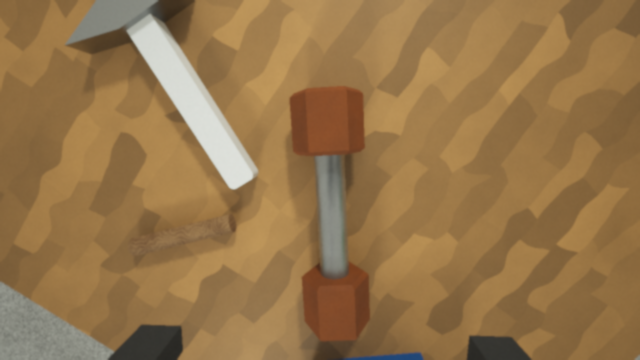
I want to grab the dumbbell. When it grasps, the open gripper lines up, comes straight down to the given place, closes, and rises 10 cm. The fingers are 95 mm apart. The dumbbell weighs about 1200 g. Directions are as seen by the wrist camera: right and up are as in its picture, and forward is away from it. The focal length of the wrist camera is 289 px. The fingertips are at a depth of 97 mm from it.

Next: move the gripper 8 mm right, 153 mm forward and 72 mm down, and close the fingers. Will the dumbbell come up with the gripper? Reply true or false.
false

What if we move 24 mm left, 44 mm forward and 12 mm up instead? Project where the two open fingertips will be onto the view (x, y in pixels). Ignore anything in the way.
[177, 264] and [371, 270]

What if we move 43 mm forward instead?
[225, 288] and [420, 294]

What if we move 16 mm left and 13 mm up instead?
[135, 299] and [416, 307]

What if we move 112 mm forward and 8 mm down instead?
[256, 263] and [387, 267]
